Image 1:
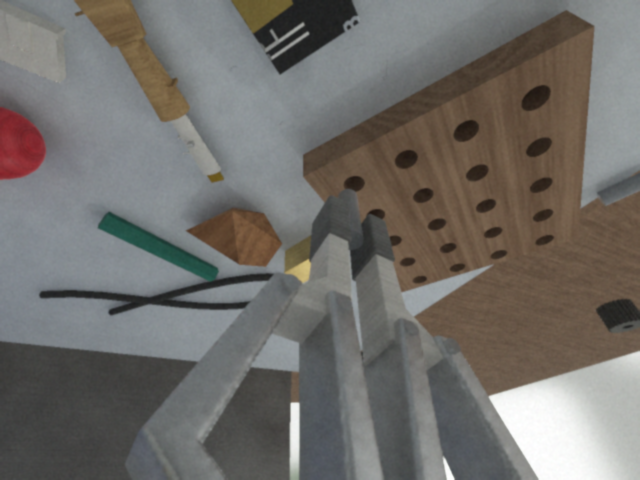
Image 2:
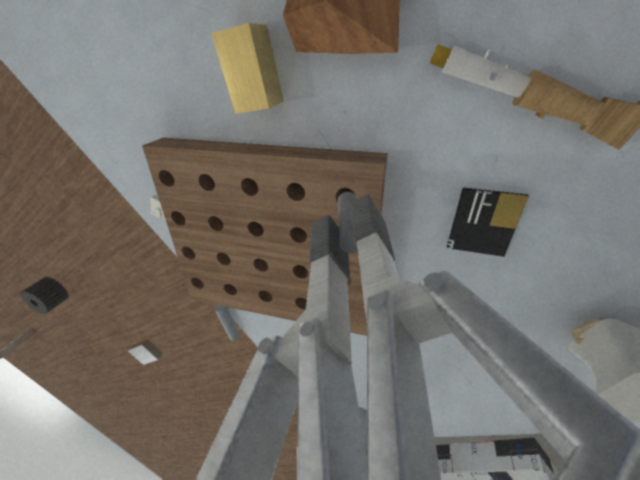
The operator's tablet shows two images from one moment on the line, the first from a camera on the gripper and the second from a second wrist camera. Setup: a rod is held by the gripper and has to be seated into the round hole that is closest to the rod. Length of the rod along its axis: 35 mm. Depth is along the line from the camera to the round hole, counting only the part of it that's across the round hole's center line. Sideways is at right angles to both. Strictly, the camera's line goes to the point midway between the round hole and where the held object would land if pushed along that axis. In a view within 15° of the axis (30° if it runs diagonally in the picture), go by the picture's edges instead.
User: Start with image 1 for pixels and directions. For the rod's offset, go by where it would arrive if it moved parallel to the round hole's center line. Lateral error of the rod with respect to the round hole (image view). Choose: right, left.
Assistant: Left
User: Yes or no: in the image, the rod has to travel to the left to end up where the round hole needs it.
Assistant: No
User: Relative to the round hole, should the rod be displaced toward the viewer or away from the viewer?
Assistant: Away from the viewer
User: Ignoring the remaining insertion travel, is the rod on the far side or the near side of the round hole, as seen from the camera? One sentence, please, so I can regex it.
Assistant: It is on the near side.
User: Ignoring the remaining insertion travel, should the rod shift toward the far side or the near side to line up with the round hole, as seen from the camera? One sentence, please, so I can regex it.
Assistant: It should shift toward the far side.
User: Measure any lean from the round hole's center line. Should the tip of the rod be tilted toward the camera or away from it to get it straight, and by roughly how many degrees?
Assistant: Toward the camera, 15°
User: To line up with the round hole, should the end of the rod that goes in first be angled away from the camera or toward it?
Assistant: toward
